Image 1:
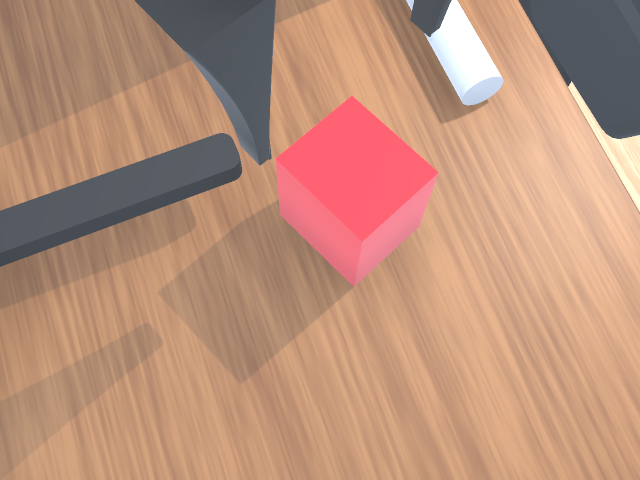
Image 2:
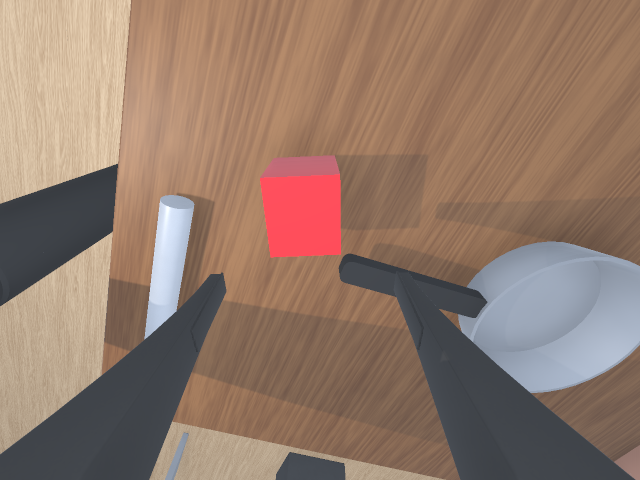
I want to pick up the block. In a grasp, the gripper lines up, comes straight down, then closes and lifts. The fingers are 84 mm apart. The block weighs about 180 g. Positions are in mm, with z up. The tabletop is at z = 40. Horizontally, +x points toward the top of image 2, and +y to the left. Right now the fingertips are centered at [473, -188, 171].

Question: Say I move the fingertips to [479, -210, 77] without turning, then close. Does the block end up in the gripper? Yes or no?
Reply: No

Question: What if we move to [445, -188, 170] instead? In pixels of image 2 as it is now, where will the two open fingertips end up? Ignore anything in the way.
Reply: [233, 323] and [388, 322]

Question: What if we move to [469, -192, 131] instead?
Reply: [251, 250] and [385, 249]
